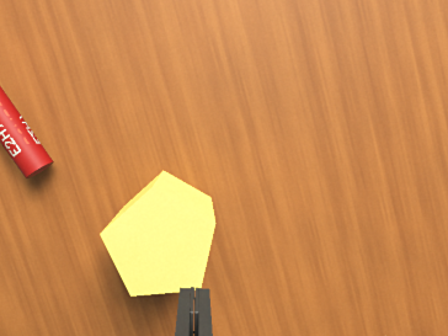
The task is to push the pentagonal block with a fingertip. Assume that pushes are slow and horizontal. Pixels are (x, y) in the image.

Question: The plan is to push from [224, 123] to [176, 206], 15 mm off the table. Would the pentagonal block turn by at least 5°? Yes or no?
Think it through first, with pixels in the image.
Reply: In the image, it goes mostly down.
The center of mass is at [164, 229]. Projected to the push's height, it's at [166, 224].
The push's line passes through the center of mass.
Pushing down, through the center of mass, slides it with almost no turn.
Answer: No
